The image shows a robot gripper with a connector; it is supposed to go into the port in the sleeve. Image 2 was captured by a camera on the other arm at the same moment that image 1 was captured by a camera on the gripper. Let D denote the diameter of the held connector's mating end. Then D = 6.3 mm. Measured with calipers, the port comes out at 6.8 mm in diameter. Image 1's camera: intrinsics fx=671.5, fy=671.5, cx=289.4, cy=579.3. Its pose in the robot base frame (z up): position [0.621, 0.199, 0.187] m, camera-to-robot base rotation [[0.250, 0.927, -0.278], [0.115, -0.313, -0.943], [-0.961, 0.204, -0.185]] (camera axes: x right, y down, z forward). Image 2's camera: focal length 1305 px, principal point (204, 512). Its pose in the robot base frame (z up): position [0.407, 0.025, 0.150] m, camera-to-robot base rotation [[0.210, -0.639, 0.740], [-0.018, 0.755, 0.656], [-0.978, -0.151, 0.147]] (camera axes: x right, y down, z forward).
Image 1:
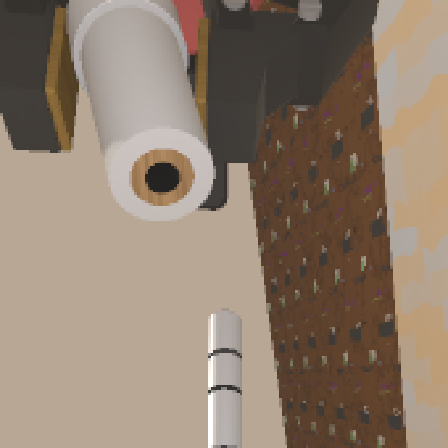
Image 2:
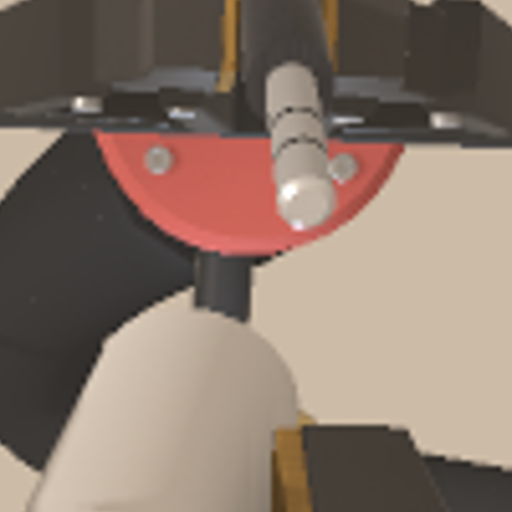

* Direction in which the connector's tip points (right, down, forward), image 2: [0.02, 0.68, -0.73]
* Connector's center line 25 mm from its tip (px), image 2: (292, 103)
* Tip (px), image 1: (225, 317)
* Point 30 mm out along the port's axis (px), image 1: (196, 306)
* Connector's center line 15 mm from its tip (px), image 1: (225, 386)
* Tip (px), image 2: (307, 207)
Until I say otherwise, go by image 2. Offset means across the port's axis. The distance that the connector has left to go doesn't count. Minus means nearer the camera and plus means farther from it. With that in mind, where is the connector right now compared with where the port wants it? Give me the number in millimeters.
-8.4 mm
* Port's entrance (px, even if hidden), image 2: (196, 397)
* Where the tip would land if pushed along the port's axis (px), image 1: (194, 206)
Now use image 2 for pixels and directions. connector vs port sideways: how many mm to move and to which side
4.1 mm, left
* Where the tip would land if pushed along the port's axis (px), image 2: (261, 344)
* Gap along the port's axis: 27.5 mm
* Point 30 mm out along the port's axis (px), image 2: (253, 247)
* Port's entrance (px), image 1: (162, 178)
